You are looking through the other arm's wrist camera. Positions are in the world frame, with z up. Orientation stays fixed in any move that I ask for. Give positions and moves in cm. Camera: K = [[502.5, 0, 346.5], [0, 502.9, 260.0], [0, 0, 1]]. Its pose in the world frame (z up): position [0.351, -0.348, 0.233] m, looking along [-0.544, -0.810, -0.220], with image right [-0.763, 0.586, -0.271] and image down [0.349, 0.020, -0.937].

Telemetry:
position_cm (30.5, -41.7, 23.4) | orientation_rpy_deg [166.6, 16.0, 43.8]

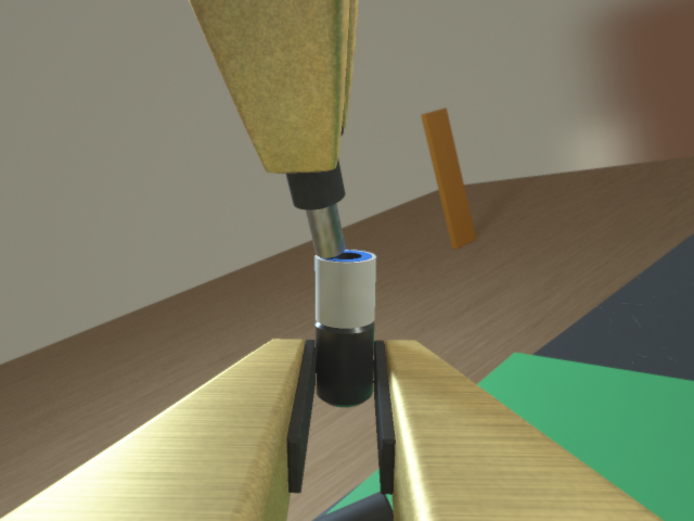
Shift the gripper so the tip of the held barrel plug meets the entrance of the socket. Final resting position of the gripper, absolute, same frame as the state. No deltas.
(30.2, -41.7, 23.2)
